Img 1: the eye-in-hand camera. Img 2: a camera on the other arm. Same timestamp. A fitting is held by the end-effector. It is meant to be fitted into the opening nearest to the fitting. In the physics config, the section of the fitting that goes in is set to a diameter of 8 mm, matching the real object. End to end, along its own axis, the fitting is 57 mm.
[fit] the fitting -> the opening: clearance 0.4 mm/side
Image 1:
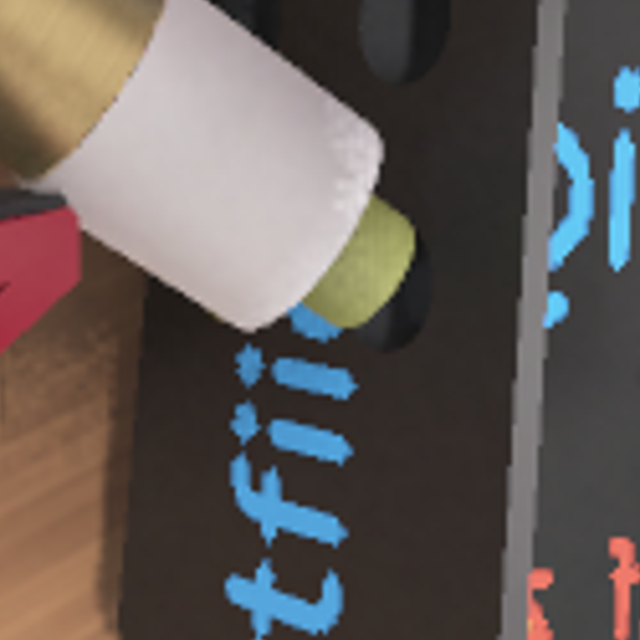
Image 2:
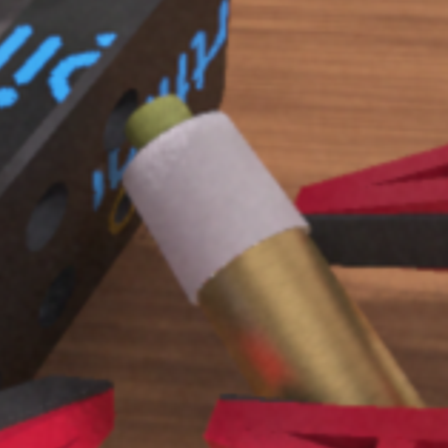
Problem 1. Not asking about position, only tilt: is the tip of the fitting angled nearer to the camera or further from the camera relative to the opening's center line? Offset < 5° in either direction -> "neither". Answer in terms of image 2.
further
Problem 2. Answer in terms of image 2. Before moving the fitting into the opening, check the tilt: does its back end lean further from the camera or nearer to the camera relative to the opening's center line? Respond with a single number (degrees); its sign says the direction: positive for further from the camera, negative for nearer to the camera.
-6
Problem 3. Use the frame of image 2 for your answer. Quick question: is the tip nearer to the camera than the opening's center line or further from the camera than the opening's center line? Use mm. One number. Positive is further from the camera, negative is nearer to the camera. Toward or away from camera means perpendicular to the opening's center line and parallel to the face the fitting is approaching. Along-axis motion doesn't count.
-3.8
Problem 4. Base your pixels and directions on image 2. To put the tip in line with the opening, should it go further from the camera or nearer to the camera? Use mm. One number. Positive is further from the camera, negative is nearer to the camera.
3.8
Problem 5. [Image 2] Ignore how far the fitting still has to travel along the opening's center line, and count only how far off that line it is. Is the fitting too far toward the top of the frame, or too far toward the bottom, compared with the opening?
Too far toward the top
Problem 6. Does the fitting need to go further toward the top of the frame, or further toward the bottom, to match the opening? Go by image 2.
Further toward the bottom
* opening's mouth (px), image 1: [385, 282]
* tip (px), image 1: [374, 274]
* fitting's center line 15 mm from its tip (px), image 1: [181, 140]
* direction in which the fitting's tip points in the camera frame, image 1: [0.80, 0.57, 0.17]
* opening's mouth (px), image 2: [121, 120]
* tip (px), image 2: [151, 114]
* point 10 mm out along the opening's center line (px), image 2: [192, 149]
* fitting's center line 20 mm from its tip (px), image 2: [241, 252]
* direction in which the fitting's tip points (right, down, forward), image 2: [-0.49, -0.77, 0.40]
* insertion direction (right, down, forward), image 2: [-0.86, -0.35, 0.37]
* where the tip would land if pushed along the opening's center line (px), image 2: [117, 101]
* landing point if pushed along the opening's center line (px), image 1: [431, 278]
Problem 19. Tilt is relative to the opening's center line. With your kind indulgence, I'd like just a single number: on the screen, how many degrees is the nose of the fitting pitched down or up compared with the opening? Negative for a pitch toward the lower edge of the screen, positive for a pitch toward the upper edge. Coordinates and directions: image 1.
-29°
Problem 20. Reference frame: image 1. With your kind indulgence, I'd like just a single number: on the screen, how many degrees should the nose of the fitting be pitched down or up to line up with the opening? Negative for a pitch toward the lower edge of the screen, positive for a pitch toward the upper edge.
+29°
